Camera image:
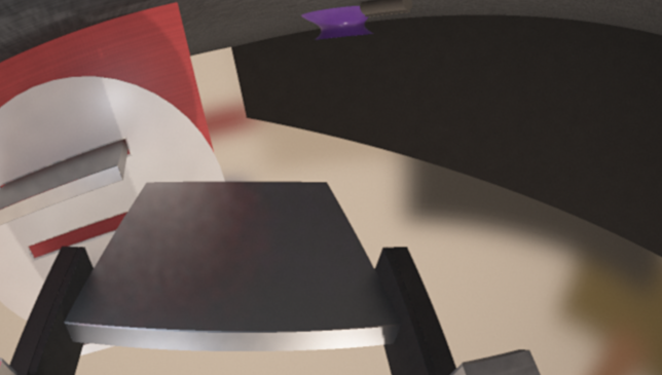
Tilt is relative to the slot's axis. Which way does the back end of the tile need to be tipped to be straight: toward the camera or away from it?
The back end needs to be tipped toward the camera.
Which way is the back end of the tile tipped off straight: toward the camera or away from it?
The back end is tipped away from the camera.
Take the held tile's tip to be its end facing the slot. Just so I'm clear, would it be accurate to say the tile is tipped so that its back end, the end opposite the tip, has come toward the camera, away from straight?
No
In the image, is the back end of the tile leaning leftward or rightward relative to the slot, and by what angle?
Leftward, 16°
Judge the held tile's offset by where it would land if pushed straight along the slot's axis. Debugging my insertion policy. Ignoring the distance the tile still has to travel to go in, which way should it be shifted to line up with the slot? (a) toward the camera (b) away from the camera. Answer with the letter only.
b
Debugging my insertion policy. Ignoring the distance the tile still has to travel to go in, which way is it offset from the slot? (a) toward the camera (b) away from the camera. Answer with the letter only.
a
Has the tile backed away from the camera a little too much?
No
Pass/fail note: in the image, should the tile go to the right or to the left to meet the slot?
To the left
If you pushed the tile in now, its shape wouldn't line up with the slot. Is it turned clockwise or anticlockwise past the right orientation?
It's turned clockwise past it.
